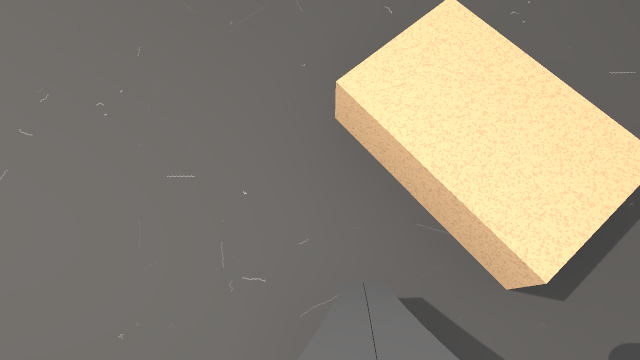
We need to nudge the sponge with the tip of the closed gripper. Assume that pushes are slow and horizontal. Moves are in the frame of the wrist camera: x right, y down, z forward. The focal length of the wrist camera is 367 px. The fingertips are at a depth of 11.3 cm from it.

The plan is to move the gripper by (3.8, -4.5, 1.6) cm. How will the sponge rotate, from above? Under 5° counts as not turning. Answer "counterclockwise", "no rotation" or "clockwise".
no rotation

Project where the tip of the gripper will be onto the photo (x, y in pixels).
(465, 148)

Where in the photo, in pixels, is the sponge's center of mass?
(477, 135)

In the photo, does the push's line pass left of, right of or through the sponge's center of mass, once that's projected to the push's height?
Through it
